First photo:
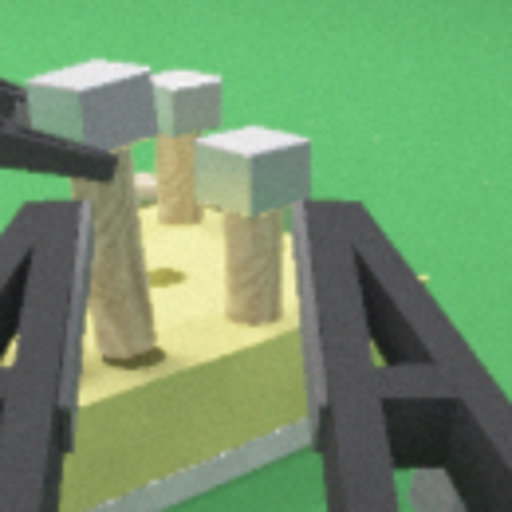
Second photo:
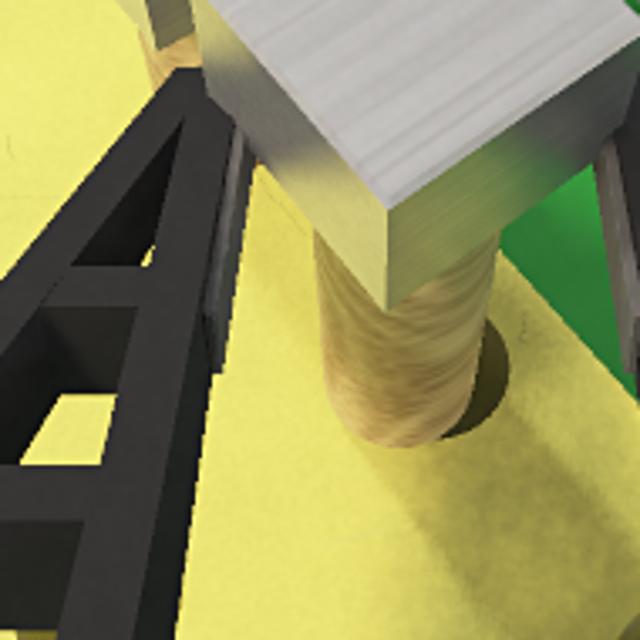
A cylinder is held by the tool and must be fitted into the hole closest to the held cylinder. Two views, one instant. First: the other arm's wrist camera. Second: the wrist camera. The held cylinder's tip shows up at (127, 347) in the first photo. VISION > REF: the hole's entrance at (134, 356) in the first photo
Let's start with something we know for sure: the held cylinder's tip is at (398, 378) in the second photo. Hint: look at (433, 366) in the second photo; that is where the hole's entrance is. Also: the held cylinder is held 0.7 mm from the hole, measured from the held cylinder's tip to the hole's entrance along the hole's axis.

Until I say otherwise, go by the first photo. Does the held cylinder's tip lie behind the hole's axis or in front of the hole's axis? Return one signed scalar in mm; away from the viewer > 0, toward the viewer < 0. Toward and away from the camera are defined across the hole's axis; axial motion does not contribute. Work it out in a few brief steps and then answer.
The first photo: tip at (127, 347), hole at (134, 356)
The second photo: tip at (398, 378), hole at (433, 366)
Let g be the gap along the axis, d the offset away from the first photo's camera, and s the offset to the right in the first photo
s ≈ -1.6 mm
In the first photo it looks 2.1 mm out along the axis: 0.92 g + 0.4 d = 2.1
In the second photo it looks -3.5 mm across the axis (right is positive): -1.0 d - 0.04 s = -3.5
Solving: g = 0.7 mm, d = 3.6 mm
Final answer: 3.6
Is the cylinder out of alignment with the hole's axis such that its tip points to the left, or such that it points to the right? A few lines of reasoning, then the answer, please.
Tip at (127, 347)
50 mm back along its center line: (98, 153)
If it were straight, that would be at (117, 150)
The difference has a component of 19.1 px to the left
At about 4.29 px/mm, that's 19.1 / 4.29 = 4.5 mm
Its tail end leans asin(4.5 / 50) = 5° that way, so its tip points to the right
Final answer: Right
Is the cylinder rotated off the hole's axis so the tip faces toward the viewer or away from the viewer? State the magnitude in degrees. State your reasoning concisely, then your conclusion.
If it were straight, the cylinder would be seen about 67° from end-on
It's seen about 65° from end-on
Its tail end leans 67 - 65 = 2° toward the viewer, so its tip points away from the viewer
Final answer: Away, 2°
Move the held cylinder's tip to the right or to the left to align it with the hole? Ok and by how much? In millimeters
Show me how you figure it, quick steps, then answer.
Tip at (127, 347), hole at (134, 356)
Gap along the axis ≈ 0.7 mm
Pushed straight in, it lands at (127, 350)
Its miss has a component of 6.7 px to the left
Scale that way ≈ 4.08 px/mm
Offset = 6.7 / 4.08 = 1.6 mm
Final answer: Right, 1.6 mm
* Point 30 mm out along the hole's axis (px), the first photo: (128, 239)
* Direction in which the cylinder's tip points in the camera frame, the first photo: [0.11, 0.94, 0.32]
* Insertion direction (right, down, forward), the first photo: [0.03, 0.96, 0.29]
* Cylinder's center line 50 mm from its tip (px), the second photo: (410, 144)
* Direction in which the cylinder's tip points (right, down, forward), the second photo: [-0.03, 0.52, 0.85]
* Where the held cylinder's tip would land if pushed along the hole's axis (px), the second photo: (398, 381)
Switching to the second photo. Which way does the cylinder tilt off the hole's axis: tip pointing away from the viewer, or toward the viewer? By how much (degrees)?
Away, 5°
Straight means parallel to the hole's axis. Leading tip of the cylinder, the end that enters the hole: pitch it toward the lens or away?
Toward the lens
